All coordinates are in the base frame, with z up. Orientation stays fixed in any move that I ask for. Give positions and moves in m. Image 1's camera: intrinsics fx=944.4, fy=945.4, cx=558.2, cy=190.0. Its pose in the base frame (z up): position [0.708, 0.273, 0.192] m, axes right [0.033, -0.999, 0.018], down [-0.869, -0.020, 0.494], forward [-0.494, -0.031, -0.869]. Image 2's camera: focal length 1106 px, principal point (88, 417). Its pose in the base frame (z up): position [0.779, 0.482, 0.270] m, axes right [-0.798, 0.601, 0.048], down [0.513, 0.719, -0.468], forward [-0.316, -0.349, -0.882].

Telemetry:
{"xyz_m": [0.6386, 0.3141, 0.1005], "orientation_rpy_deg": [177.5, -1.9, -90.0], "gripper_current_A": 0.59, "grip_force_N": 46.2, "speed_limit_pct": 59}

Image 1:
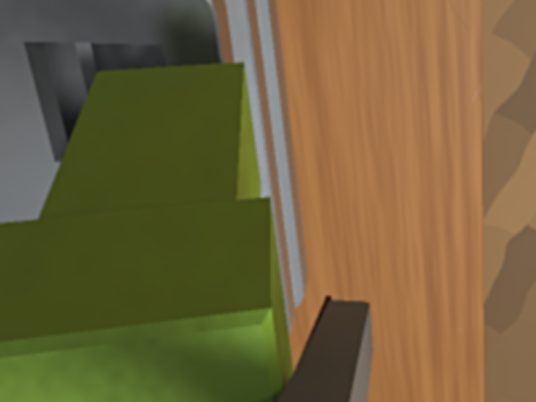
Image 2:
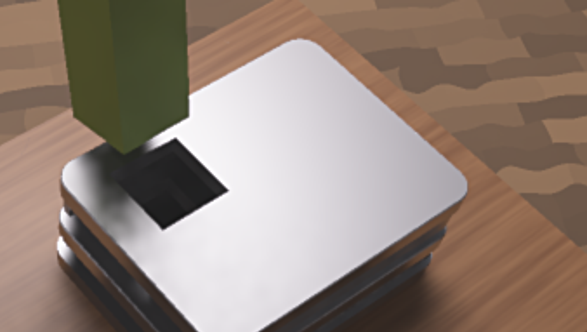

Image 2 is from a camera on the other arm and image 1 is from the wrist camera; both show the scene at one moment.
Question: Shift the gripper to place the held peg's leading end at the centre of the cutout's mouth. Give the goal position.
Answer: [0.6377, 0.3308, 0.0901]

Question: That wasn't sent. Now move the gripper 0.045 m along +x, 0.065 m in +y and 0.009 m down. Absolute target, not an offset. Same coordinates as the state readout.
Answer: [0.6836, 0.3791, 0.0915]
